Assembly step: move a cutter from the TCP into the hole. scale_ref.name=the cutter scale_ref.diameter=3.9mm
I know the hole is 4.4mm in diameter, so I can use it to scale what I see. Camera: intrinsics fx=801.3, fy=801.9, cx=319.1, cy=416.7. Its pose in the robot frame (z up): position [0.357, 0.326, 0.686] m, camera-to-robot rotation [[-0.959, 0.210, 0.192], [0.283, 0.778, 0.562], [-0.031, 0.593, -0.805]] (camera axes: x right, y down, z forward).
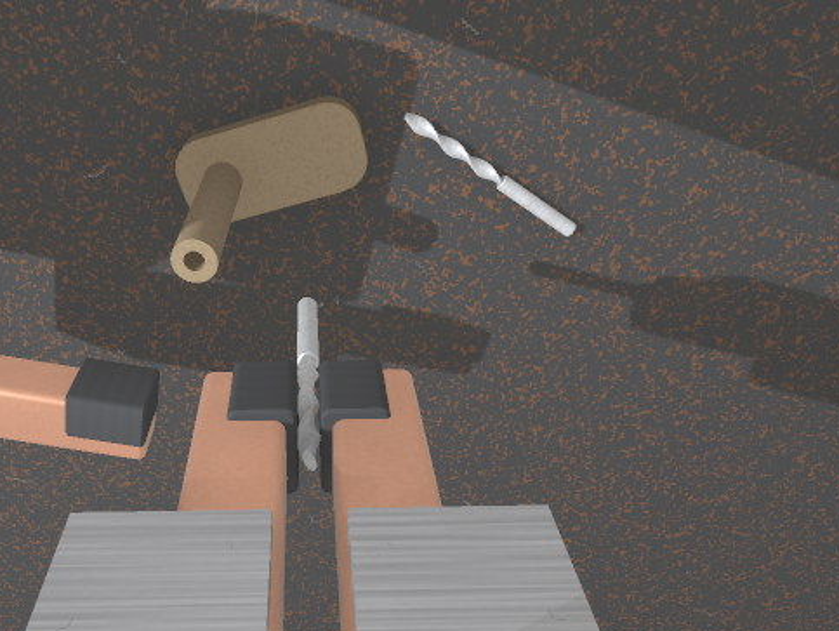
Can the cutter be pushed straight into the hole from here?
No. Tilt the cutter's back end 4.4° away from the camera, pivoting on its leading end. Shift the cutter 24.0 mm left. Then push it straight in.

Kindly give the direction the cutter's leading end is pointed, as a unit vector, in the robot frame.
[0.07, 0.05, -1.00]

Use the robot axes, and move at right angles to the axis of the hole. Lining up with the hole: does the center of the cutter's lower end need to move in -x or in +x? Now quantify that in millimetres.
20.5 mm +x

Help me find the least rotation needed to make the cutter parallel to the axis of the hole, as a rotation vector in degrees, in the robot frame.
[-3, 4, 0]

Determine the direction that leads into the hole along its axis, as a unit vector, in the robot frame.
[0.00, 0.00, -1.00]

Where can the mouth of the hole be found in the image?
[194, 261]

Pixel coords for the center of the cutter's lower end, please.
[307, 305]

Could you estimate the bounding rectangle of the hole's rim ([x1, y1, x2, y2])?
[183, 251, 205, 271]

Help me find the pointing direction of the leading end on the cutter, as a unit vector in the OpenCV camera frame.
[-0.02, -0.54, 0.84]

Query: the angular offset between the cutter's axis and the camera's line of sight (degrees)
24.7

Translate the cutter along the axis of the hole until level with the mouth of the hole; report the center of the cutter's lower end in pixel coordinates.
[308, 290]

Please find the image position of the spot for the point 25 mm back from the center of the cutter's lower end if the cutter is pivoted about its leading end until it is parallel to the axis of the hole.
[301, 374]
